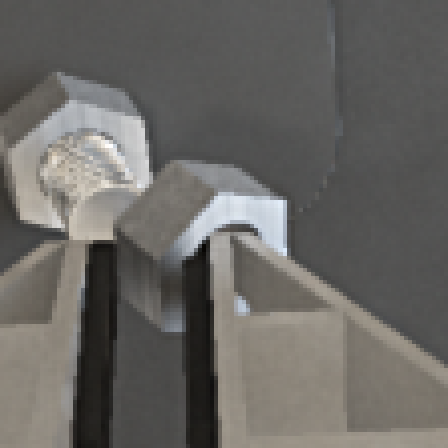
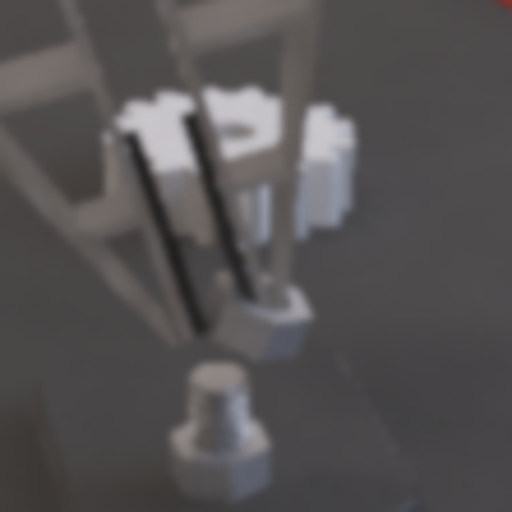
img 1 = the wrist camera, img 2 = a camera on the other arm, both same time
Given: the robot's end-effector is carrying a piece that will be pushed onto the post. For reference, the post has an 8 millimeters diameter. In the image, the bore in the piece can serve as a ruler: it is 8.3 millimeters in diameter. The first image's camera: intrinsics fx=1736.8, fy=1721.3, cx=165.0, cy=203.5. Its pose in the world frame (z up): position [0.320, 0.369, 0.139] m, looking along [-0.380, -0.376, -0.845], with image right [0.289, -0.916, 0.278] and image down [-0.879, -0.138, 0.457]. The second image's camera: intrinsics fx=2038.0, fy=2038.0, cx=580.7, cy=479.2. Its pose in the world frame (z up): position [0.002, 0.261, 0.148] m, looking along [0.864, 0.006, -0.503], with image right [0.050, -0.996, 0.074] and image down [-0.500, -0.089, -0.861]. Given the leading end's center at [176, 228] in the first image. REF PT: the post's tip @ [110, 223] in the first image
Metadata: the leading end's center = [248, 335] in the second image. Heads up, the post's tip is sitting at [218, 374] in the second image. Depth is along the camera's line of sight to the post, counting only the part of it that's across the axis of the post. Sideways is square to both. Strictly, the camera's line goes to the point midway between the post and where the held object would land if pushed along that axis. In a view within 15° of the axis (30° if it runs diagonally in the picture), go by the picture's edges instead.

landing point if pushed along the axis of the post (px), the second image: [248, 368]
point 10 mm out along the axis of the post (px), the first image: [141, 279]
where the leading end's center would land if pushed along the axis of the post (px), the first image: [159, 200]
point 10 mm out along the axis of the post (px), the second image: [217, 311]
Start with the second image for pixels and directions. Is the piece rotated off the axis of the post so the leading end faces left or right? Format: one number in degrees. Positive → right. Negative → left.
-19
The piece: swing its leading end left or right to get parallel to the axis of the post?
right
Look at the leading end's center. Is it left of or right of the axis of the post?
right
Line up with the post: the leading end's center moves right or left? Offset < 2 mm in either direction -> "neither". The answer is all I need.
left
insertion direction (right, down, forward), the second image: [-0.07, 0.86, 0.50]
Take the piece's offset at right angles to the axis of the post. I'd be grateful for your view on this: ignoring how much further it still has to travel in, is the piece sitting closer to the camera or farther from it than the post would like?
farther
